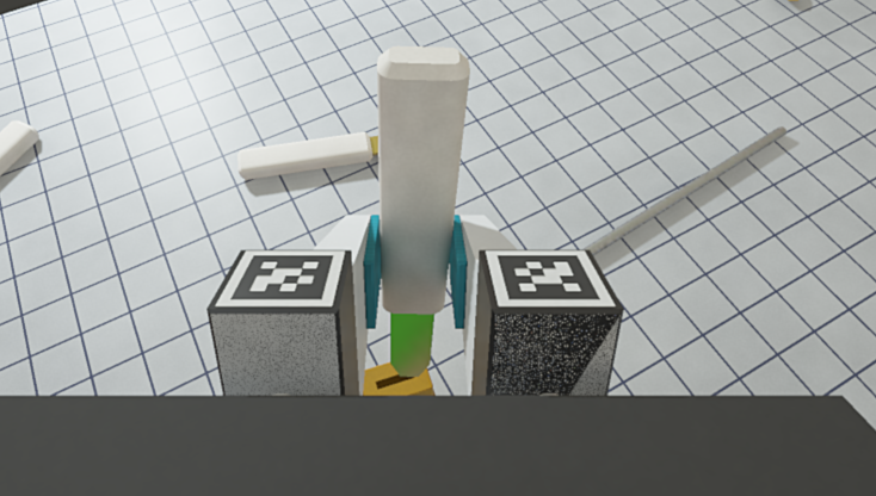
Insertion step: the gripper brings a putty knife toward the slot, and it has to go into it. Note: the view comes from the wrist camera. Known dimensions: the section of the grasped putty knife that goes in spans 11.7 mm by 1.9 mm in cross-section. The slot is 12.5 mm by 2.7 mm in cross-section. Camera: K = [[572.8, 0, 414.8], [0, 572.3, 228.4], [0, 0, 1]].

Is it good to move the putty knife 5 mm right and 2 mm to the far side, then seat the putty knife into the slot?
Not yet. That move goes the wrong way. Tilt the putty knife's rear end 4 degrees left and 13 degrees to the near side, pivoting on its leading end. Roll it 18 degrees counterclockwise, as seen from its rear end. Shift the putty knife 5 mm left and 2 mm to the far side. Then slide it straight in.
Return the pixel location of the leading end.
(409, 375)
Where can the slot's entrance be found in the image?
(395, 379)
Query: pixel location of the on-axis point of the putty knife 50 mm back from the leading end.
(414, 268)
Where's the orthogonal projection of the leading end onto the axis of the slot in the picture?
(393, 369)
